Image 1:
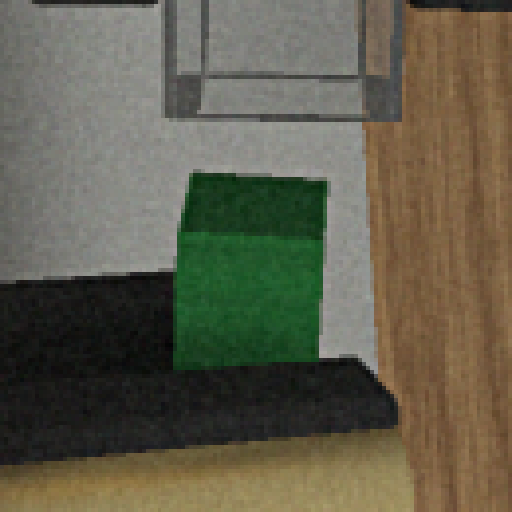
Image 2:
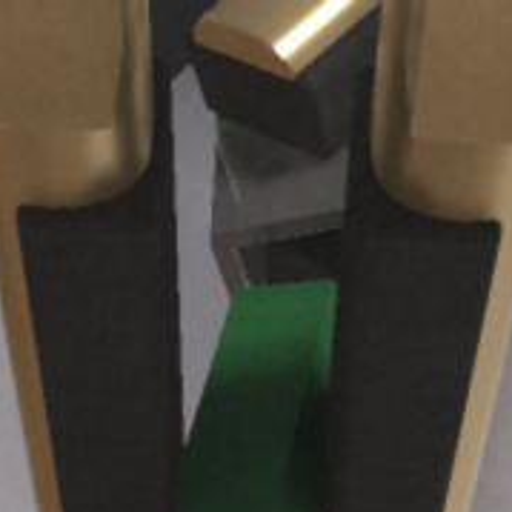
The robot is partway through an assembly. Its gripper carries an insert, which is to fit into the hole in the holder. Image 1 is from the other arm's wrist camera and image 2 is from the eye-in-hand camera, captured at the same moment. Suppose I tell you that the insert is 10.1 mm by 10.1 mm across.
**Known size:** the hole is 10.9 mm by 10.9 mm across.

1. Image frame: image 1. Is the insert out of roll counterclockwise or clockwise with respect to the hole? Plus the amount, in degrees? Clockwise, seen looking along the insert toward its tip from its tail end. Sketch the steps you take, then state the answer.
Across its tip, its midline runs from [183, 200] to [327, 208]
Matched to the hole, that would run from [183, 201] to [327, 207]
So it's rolled about 2° counterclockwise
Answer: Counterclockwise, 2 degrees

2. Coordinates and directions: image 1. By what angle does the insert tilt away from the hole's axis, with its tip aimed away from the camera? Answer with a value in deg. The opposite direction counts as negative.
-11

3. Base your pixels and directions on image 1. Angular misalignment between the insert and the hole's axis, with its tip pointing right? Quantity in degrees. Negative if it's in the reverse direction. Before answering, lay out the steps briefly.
Tip at [255, 204]
10 mm back along its center line: [250, 328]
If it were straight, that would be at [254, 340]
The difference has a component of 4.0 px left
At about 13.96 px/mm, that's 4.0 / 13.96 = 0.3 mm
Its tail end leans asin(0.3 / 10) = 2° that way, so its tip points right
Answer: 2

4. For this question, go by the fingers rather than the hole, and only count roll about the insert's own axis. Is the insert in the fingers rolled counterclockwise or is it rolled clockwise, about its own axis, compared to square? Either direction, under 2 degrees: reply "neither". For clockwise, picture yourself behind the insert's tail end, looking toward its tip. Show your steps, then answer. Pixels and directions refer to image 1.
Across its tip, its midline runs from [183, 200] to [327, 208]
Square in the fingers, that would run from [185, 210] to [324, 198]
So it's rolled about 19° counterclockwise
Answer: Counterclockwise
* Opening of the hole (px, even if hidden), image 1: [282, 96]
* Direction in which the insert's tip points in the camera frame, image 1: [0.04, -0.91, -0.40]
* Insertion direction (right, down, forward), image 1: [0.01, -0.98, -0.22]
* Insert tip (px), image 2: [298, 321]
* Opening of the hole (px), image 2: [302, 281]
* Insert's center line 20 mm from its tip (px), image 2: [255, 477]
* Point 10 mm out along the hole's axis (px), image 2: [302, 351]
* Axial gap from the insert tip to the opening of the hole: 7.8 mm
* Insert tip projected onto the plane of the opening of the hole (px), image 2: [298, 267]
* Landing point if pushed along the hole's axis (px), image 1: [256, 96]

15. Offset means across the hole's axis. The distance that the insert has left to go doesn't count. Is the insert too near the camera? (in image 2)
Yes

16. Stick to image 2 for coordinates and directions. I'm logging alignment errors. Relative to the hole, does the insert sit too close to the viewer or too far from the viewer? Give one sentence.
It sits too close to the viewer.
